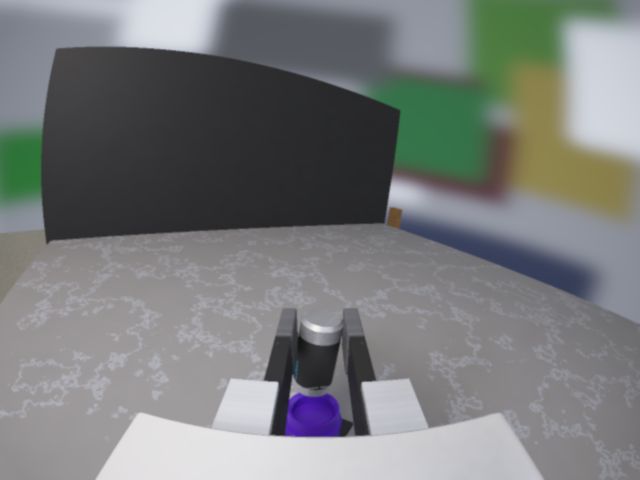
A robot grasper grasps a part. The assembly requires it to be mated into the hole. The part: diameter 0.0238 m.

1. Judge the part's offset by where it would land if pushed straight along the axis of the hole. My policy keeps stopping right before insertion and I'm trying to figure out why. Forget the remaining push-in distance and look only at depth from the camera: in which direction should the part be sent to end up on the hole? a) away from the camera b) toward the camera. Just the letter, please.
b
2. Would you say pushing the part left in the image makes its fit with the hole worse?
Yes
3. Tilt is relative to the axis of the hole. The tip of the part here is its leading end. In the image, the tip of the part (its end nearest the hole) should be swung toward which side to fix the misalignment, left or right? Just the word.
right
